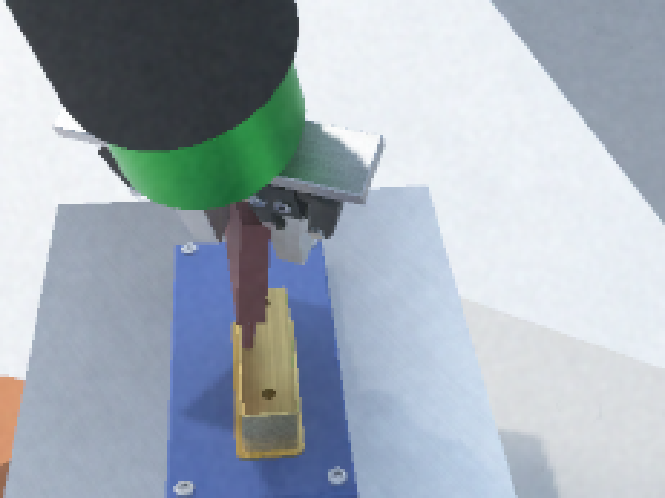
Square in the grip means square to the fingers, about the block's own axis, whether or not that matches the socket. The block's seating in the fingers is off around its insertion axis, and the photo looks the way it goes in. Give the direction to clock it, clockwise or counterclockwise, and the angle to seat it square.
clockwise, 30°
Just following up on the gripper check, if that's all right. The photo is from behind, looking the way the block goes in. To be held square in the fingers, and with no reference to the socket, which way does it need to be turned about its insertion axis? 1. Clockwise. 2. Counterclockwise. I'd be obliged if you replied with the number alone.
1
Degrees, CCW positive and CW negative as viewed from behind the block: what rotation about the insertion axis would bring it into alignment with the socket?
-4°
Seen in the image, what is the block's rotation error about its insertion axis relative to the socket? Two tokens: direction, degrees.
anticlockwise 4
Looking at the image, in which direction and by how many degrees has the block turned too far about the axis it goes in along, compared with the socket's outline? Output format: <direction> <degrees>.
counterclockwise 4
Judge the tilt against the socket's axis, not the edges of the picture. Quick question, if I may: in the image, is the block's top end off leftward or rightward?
It is off 3° rightward.
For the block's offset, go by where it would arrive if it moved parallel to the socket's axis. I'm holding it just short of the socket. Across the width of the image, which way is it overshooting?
To the left.
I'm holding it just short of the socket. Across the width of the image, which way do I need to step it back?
To the right.
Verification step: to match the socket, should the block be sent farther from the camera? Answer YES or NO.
NO
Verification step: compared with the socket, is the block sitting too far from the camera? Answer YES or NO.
YES
